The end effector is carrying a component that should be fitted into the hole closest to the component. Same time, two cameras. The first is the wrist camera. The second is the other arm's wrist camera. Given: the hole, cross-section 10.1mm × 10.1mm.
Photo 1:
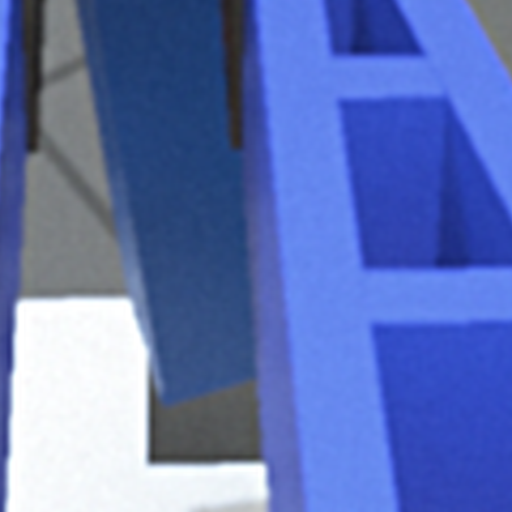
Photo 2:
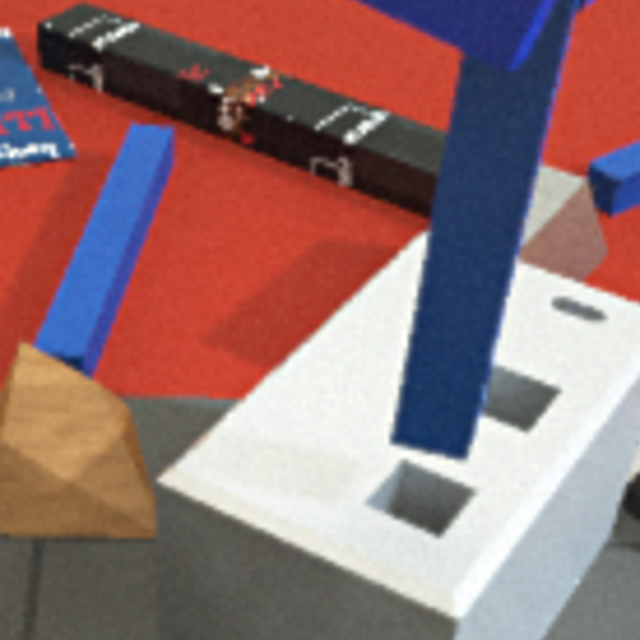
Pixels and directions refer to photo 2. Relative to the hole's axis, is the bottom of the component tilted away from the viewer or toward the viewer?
Toward
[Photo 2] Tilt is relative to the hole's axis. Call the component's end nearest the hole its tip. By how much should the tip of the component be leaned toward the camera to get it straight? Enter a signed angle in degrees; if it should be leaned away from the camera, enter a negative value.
-5°
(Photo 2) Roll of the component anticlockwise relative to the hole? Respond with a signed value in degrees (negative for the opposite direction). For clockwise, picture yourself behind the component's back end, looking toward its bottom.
+16
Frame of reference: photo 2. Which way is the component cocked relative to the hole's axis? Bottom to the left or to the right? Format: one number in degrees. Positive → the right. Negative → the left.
-1
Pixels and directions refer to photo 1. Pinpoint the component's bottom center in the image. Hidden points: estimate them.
[202, 347]
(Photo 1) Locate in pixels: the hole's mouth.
[208, 410]
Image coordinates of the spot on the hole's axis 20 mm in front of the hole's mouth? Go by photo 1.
[212, 261]
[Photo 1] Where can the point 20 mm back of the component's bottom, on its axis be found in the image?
[179, 191]
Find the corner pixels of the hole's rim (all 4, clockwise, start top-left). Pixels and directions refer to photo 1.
[144, 357], [268, 355], [274, 465], [145, 467]
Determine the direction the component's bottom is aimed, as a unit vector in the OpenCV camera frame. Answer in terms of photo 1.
[0.09, 0.71, 0.70]
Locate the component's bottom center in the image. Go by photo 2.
[434, 435]
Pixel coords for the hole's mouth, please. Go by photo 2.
[421, 497]
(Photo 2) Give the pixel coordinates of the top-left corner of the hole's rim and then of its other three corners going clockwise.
[403, 458], [479, 490], [440, 538], [362, 504]
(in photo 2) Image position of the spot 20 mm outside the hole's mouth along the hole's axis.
[446, 355]
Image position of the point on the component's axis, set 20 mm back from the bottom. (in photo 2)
[468, 273]
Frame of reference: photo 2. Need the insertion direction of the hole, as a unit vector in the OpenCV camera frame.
[-0.05, 0.70, 0.71]
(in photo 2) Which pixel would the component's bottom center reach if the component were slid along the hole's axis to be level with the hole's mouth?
[423, 494]
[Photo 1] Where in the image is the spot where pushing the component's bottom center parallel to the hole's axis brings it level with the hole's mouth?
[201, 410]
